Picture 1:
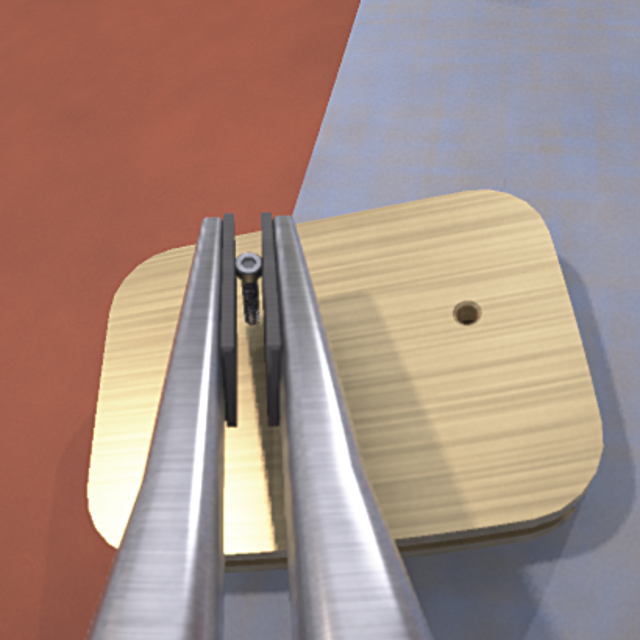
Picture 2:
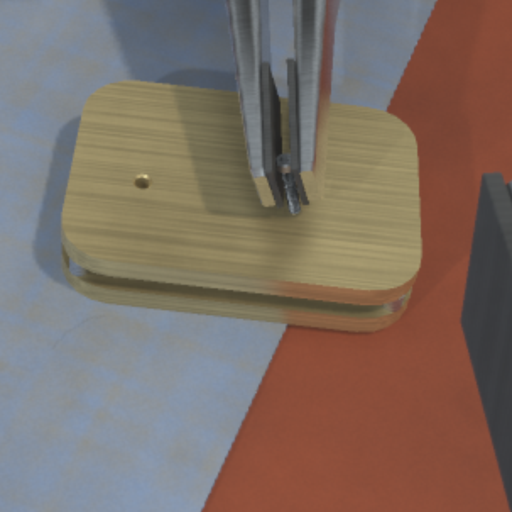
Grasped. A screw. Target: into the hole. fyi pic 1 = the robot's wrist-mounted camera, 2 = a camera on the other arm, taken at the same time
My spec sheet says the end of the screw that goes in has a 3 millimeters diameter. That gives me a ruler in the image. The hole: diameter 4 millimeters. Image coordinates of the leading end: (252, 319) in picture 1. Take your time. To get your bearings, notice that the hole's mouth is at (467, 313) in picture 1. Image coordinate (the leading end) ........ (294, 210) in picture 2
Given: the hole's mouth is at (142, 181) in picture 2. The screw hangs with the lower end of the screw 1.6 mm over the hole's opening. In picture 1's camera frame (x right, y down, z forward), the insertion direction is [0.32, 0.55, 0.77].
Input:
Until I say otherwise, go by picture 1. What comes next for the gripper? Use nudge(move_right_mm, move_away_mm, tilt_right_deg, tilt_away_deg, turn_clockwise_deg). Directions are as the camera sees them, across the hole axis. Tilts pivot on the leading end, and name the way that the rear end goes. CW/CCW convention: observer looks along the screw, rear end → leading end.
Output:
nudge(36.6, -13.4, -16, 4, 0)
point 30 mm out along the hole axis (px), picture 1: (455, 201)
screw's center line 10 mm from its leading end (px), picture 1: (250, 288)
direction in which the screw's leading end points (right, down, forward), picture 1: [0.05, 0.58, 0.82]
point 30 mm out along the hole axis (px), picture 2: (148, 90)
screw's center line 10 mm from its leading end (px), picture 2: (289, 181)
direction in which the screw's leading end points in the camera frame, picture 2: [0.20, 0.63, 0.75]
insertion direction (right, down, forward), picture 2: [-0.07, 0.62, 0.78]
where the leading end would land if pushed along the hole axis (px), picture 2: (294, 214)
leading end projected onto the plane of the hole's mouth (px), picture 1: (254, 323)

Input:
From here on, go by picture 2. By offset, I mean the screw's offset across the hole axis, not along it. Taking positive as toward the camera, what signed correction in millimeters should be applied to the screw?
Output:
-4.4 mm

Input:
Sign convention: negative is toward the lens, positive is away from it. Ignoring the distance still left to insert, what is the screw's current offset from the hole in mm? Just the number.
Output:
-4.4
